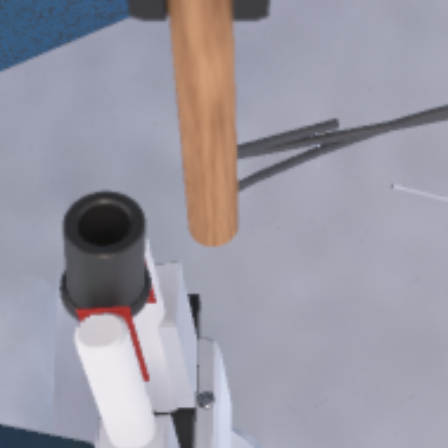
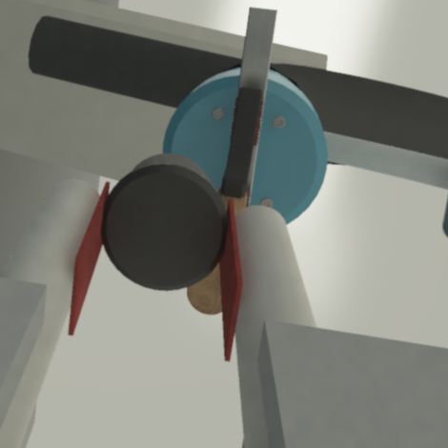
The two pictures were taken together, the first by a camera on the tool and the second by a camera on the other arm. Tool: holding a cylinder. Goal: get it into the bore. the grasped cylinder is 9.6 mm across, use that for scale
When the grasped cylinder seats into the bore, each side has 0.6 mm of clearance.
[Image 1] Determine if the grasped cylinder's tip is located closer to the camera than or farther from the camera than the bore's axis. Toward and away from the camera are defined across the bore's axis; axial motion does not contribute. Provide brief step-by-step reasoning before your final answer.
Leading end at x=213, y=224, bore at x=104, y=222
Gap along the axis ≈ 15.5 mm
Pushed straight in, it lands at x=209, y=272
Its miss has a component of 50.7 px closer to the camera
Scale that way ≈ 4.07 px/mm
Offset = 50.7 / 4.07 = 12.5 mm
Answer: Closer

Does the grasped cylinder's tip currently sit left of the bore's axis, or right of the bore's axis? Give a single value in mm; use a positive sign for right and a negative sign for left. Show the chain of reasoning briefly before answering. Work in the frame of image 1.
Leading end at x=213, y=224, bore at x=104, y=222
Gap along the axis ≈ 15.5 mm
Pushed straight in, it lands at x=209, y=272
Its miss has a component of 106.6 px right
Scale that way ≈ 4.91 px/mm
Offset = 106.6 / 4.91 = 21.7 mm
Answer: +21.7

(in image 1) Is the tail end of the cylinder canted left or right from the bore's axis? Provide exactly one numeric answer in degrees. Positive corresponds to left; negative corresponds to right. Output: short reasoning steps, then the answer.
Leading end at x=213, y=224
50 mm back along its center line: x=203, y=53
If it were straight, that would be at x=229, y=28
The difference has a component of 26.7 px left
At about 6.32 px/mm, that's 26.7 / 6.32 = 4.2 mm
Its tail end leans asin(4.2 / 50) = 5° that way, so its leading end points right
Answer: +5

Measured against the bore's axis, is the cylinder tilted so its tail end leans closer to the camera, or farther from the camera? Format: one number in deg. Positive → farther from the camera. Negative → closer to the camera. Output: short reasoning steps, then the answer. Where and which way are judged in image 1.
Leading end at x=213, y=224
50 mm back along its center line: x=203, y=53
If it were straight, that would be at x=229, y=28
The difference has a component of 23.7 px closer to the camera
At about 4.26 px/mm, that's 23.7 / 4.26 = 5.6 mm
Its tail end leans asin(5.6 / 50) = 6° that way, so its leading end points farther from the camera
Answer: -6

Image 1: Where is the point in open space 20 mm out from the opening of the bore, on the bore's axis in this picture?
x=102, y=158

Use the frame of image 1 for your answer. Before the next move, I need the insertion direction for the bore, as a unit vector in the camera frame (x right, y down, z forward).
[-0.08, 0.78, 0.62]

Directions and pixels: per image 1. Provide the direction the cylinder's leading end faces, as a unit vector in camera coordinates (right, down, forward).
[0.00, 0.70, 0.71]

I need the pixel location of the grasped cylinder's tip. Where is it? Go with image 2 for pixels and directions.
x=209, y=293

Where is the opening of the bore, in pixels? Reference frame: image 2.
x=167, y=198

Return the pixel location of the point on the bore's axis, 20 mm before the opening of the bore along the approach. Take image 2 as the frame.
x=170, y=179

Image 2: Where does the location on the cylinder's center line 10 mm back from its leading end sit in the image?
x=213, y=275

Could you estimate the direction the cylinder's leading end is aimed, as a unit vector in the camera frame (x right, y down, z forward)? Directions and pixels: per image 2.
[-0.23, 0.13, -0.96]

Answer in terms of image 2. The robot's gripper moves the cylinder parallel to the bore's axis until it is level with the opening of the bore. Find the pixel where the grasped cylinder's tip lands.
x=211, y=321
